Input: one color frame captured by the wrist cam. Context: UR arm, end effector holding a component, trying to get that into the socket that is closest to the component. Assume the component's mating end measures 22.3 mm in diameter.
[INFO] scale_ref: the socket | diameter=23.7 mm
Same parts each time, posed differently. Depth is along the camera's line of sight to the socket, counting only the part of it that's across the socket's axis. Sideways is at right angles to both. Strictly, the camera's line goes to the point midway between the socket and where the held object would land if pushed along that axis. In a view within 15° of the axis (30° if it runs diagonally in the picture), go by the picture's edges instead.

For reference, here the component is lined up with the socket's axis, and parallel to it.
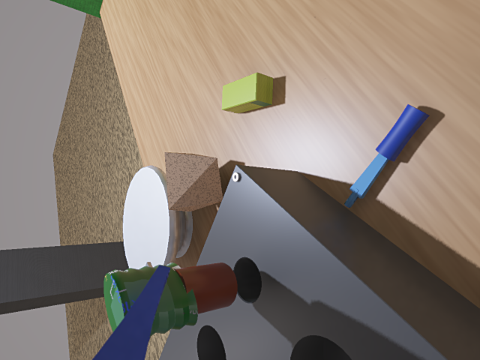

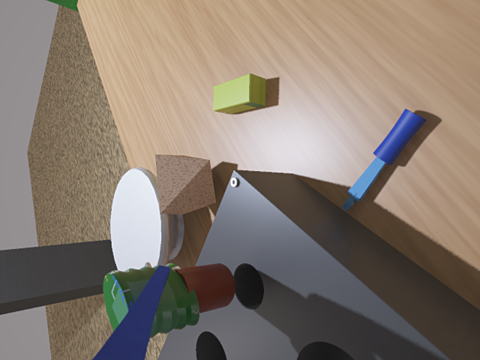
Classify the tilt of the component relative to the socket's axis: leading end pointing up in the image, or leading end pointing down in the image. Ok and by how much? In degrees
2° down
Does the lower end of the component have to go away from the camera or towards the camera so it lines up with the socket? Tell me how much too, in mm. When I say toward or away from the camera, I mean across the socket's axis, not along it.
3.6 mm towards
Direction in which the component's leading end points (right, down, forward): [0.72, 0.08, 0.69]
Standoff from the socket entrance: 14.3 mm

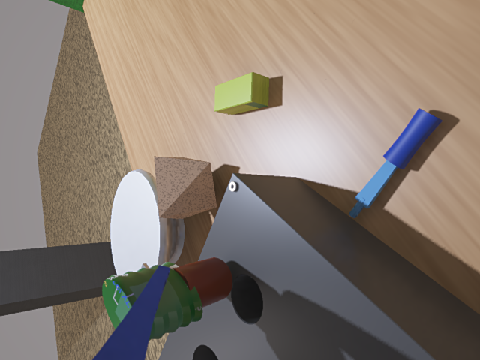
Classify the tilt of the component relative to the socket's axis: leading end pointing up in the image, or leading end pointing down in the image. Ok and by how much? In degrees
5° up
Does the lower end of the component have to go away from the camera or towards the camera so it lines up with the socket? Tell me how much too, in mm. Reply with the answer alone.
12.6 mm towards
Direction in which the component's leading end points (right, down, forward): [0.65, 0.00, 0.76]
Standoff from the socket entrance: 5.6 mm

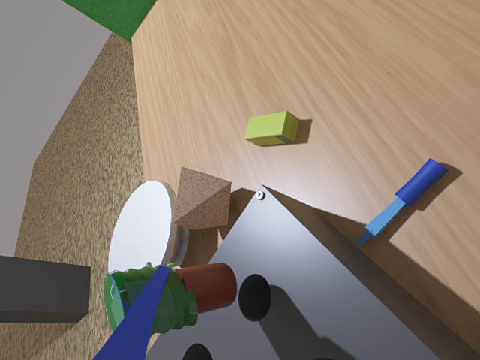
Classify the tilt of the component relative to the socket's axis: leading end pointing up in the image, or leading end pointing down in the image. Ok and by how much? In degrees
14° up
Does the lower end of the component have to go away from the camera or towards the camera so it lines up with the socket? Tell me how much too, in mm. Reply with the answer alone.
4.0 mm towards
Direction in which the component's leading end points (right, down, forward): [0.78, 0.05, 0.63]
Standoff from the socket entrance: 19.1 mm
